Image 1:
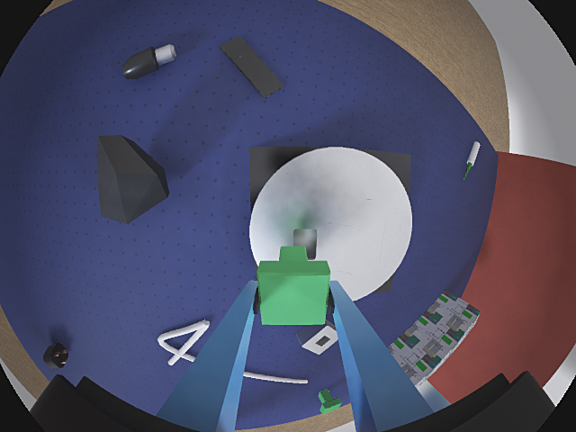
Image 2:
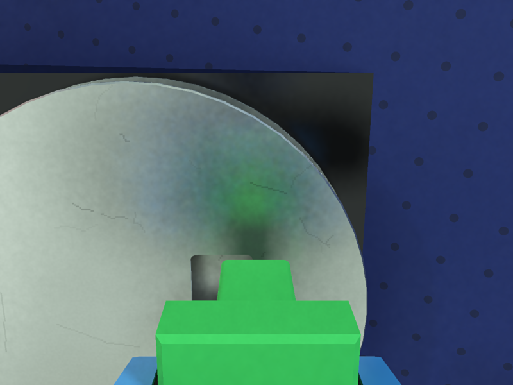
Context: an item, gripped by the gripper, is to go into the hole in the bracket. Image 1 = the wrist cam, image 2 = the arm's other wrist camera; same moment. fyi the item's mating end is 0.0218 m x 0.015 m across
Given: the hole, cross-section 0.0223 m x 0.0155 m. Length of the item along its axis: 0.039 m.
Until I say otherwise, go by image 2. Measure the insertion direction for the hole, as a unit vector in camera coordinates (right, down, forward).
[-0.01, -0.28, 0.96]
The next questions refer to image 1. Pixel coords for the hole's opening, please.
[305, 245]
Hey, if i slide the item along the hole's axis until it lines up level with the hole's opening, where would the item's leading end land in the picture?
[292, 252]
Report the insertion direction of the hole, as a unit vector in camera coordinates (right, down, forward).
[0.01, -0.28, 0.96]
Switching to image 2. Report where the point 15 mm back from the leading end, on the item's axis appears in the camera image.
[256, 339]
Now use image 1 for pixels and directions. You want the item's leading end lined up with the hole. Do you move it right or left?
Right
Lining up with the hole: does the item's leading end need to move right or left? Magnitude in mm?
8.5 mm right
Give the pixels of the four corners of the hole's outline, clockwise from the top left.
[293, 229], [317, 229], [315, 259], [293, 259]
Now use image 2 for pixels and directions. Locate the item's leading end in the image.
[255, 303]
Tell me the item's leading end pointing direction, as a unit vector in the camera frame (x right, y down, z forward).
[0.00, -0.28, 0.96]
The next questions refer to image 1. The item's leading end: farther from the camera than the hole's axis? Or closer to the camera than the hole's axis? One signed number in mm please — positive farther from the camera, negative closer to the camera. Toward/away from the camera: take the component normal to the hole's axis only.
+4.8
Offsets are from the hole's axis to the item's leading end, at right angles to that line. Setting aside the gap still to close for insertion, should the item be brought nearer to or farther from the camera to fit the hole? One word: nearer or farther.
nearer
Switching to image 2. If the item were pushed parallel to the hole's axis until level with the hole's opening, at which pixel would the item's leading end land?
[254, 276]
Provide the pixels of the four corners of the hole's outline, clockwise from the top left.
[190, 254], [252, 254], [252, 335], [192, 335]
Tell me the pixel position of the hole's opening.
[222, 295]
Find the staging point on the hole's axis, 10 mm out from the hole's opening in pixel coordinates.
[220, 315]
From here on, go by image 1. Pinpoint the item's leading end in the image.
[292, 261]
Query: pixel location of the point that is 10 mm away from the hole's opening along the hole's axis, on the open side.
[306, 251]
